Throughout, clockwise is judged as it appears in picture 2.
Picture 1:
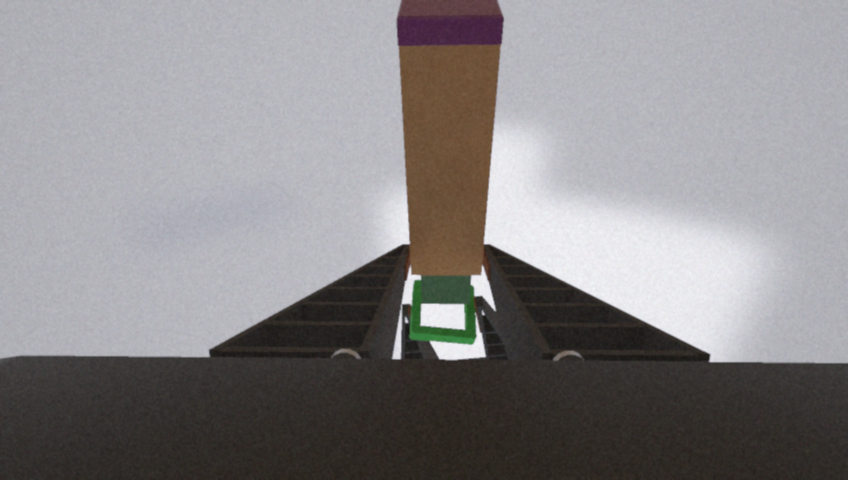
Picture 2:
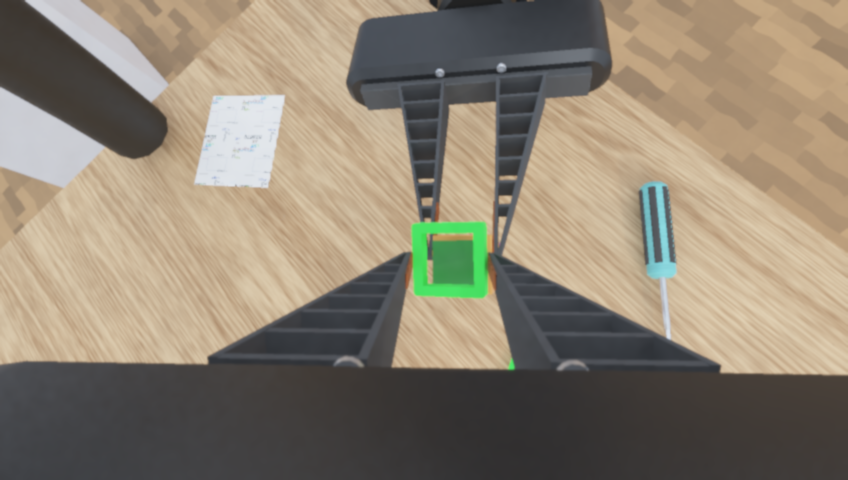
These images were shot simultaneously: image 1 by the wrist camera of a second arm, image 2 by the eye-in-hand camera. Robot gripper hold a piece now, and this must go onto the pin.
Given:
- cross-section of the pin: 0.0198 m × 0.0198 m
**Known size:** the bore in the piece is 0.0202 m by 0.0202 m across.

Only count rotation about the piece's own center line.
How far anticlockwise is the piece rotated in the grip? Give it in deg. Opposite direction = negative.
2
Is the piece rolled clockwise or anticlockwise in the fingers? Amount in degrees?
Anticlockwise, 2°
